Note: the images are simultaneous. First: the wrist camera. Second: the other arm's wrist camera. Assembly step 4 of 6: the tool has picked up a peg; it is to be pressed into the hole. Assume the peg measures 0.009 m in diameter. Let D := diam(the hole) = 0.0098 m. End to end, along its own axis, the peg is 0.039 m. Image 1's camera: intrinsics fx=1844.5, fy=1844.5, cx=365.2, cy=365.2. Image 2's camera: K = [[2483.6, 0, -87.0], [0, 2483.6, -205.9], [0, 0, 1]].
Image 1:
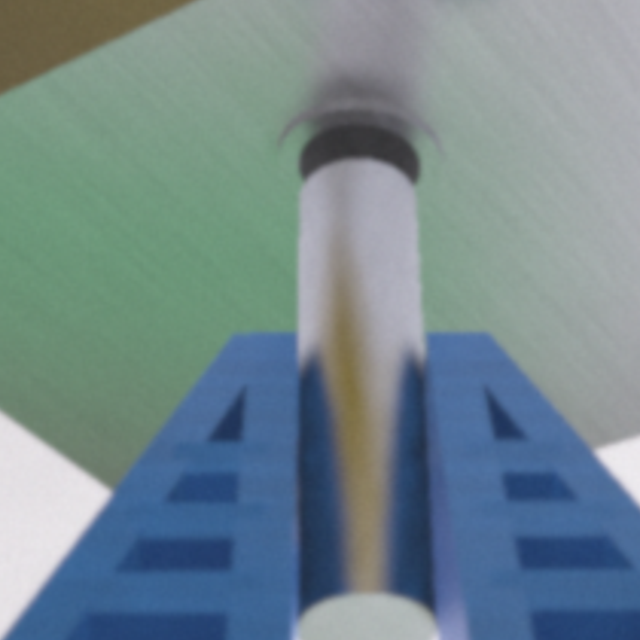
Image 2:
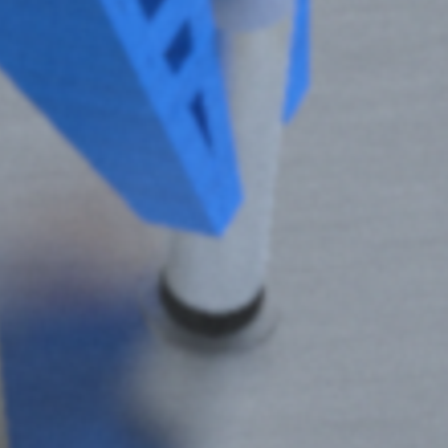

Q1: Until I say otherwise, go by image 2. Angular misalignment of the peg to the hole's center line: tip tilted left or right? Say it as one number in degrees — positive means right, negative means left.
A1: 2.6
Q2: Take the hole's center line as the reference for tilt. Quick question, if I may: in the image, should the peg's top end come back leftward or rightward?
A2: It should come back 2.6° rightward.
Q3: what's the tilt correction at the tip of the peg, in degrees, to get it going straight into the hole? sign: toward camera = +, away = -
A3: -4.3°
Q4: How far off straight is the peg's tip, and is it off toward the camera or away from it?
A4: 4.3°, toward the camera
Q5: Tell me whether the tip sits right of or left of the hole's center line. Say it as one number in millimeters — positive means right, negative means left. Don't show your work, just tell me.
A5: 0.0
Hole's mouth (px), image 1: (359, 166)
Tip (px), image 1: (357, 201)
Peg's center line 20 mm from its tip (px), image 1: (361, 404)
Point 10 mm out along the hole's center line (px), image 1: (353, 265)
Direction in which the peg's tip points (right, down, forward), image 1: [-0.02, -0.77, 0.63]
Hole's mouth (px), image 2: (210, 289)
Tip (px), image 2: (213, 269)
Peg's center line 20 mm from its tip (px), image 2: (226, 132)
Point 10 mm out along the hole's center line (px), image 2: (220, 232)
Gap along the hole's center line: 3.6 mm
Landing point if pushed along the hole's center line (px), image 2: (210, 289)
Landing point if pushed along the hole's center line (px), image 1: (359, 166)
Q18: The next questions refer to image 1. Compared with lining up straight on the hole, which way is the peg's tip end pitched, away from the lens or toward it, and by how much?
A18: Away from the lens, 3.9°
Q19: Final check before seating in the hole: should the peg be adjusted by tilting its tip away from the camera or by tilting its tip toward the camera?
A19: It should be adjusted by tilting its tip 3.9° toward the camera.
